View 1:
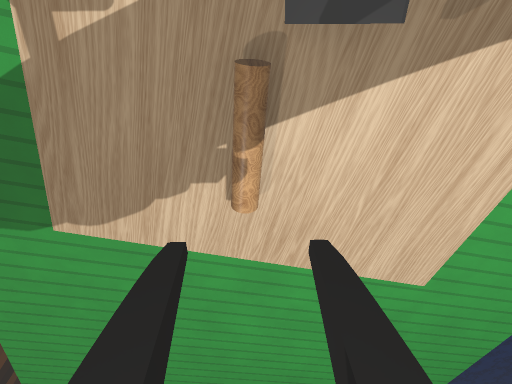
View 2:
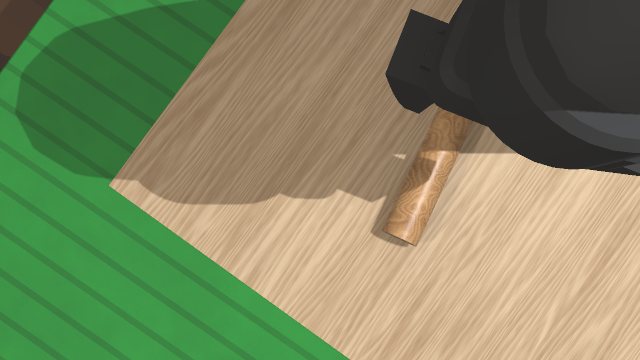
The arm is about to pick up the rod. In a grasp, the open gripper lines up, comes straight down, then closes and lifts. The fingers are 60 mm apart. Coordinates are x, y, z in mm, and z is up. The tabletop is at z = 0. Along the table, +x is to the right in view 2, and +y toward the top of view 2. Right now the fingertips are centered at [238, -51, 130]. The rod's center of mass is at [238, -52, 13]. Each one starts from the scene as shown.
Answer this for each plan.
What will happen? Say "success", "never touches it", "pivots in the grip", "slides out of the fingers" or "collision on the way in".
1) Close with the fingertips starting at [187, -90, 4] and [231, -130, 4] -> slides out of the fingers
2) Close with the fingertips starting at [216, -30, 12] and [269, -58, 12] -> success
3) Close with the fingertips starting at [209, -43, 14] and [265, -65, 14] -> success
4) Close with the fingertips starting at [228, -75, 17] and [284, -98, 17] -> collision on the way in
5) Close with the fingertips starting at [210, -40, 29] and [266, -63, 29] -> never touches it
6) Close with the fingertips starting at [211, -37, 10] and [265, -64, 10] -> success
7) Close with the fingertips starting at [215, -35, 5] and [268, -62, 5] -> success
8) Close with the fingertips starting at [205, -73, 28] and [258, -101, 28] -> never touches it
